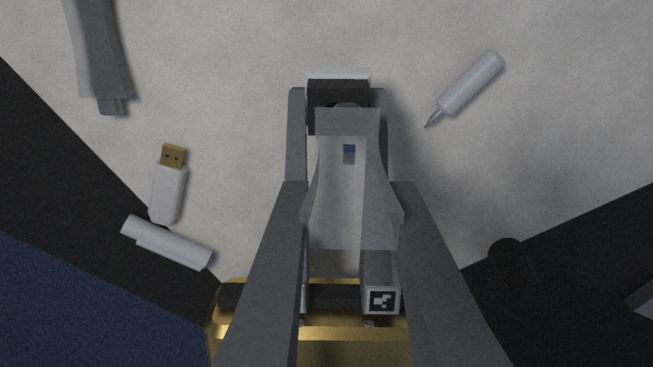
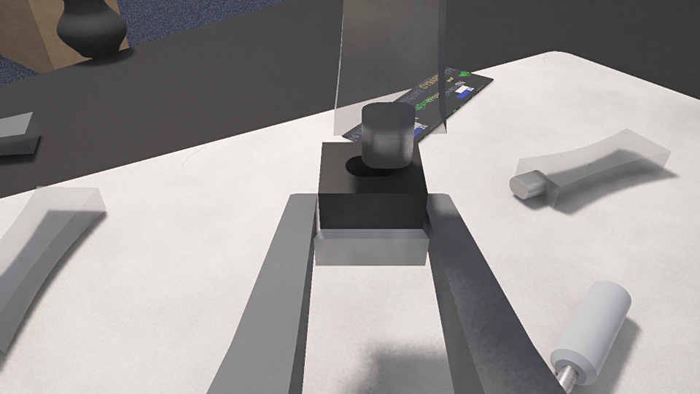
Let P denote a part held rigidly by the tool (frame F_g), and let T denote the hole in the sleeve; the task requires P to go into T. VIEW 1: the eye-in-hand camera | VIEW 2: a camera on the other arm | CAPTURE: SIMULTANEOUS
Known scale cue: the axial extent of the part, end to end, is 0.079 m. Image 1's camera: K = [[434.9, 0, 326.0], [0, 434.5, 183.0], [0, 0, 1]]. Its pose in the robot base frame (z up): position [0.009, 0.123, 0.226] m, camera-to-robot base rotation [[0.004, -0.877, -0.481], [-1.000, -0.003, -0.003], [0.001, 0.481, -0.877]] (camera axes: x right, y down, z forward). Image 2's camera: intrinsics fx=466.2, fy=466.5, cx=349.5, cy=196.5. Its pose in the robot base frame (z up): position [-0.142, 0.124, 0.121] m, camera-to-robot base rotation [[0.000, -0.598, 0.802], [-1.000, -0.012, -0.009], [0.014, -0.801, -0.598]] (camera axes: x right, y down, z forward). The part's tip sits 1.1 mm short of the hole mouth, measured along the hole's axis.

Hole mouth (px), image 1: (337, 112)
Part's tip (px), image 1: (347, 111)
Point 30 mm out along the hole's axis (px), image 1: (338, 148)
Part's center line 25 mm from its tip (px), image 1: (347, 137)
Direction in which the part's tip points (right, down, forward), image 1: [0.03, -0.50, 0.87]
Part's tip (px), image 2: (386, 159)
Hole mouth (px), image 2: (371, 165)
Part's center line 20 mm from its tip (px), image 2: (389, 79)
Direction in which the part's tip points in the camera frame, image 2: [0.02, 0.79, 0.62]
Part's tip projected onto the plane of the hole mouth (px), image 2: (386, 163)
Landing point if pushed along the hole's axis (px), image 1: (346, 110)
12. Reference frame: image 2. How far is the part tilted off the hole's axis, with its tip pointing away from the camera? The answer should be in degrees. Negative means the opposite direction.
-2.3
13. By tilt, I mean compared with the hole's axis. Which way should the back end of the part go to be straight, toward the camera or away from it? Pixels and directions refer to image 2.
Toward the camera, by 2.3°.
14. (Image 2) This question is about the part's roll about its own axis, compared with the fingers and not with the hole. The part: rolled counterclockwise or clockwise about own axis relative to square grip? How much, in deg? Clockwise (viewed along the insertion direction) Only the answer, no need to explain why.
Counterclockwise, 0.3°
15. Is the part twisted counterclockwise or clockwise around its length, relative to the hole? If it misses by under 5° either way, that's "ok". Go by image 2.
ok
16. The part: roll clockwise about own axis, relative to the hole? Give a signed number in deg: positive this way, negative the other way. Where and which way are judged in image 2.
-0.3
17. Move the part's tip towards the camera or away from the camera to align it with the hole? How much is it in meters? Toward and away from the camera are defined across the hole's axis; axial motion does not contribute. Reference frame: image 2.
Towards, 0.001 m
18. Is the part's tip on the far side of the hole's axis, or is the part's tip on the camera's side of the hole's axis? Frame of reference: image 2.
Far side
